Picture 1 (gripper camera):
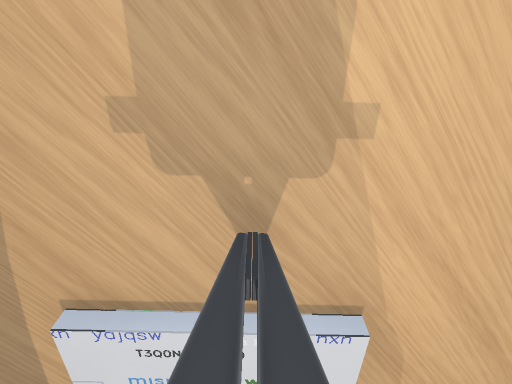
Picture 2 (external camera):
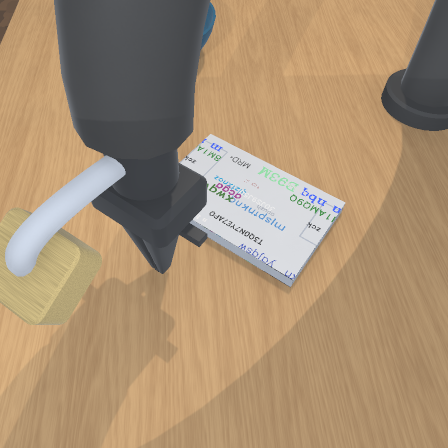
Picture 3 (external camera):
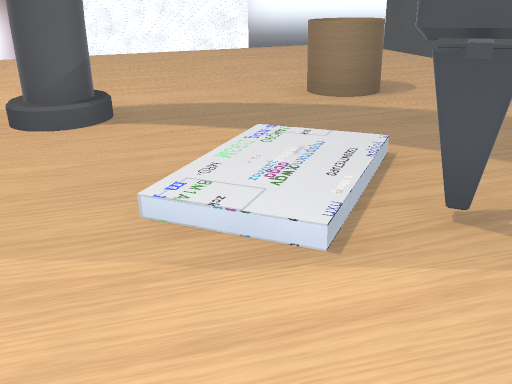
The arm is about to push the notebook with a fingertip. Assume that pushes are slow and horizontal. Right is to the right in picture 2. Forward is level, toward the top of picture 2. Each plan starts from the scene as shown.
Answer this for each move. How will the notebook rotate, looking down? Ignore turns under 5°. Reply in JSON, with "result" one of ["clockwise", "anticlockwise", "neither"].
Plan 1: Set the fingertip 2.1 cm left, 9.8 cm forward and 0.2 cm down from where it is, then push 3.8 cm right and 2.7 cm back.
{"result": "anticlockwise"}
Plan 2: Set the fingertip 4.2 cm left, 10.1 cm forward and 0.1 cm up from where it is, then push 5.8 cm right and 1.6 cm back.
{"result": "neither"}
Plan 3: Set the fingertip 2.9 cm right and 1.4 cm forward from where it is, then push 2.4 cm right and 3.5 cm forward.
{"result": "neither"}
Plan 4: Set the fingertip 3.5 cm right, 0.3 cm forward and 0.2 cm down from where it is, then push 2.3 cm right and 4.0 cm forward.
{"result": "neither"}
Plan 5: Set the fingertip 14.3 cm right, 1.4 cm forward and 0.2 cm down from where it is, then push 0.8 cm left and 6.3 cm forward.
{"result": "anticlockwise"}
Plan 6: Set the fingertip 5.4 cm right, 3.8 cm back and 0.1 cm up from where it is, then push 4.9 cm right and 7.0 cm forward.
{"result": "anticlockwise"}
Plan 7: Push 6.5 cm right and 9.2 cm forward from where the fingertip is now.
{"result": "clockwise"}
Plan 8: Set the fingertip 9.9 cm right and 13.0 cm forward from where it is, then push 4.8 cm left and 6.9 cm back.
{"result": "anticlockwise"}
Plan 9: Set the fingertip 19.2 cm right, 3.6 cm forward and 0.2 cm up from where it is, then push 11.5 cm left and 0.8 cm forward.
{"result": "clockwise"}
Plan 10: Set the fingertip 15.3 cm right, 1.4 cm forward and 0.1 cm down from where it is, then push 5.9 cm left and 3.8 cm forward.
{"result": "neither"}
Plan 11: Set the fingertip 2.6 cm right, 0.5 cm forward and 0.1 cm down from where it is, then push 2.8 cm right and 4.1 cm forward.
{"result": "neither"}
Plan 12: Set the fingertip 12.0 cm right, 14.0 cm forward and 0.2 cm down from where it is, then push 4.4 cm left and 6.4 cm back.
{"result": "neither"}
